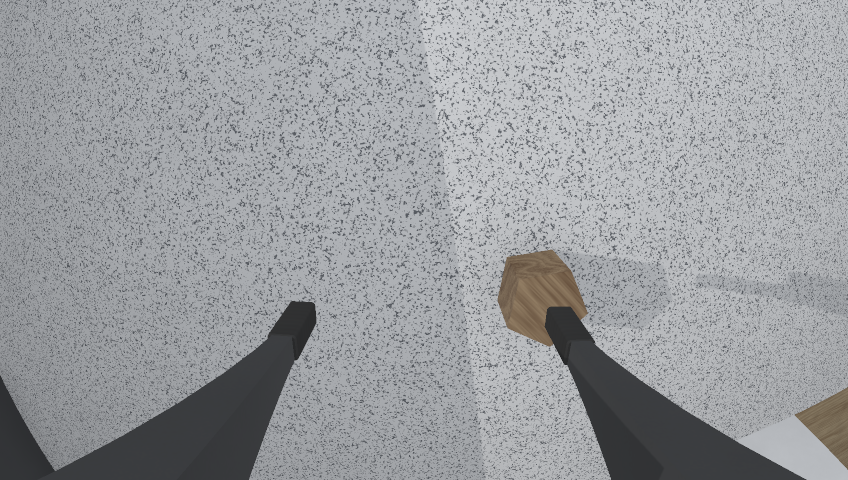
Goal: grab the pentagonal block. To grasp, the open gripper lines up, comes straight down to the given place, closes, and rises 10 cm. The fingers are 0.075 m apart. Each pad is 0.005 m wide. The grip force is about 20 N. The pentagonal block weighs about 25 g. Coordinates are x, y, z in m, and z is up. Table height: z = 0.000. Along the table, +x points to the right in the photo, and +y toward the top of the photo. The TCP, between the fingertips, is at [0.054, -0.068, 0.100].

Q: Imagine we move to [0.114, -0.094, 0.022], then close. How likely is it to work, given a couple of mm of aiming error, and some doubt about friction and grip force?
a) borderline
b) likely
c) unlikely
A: b
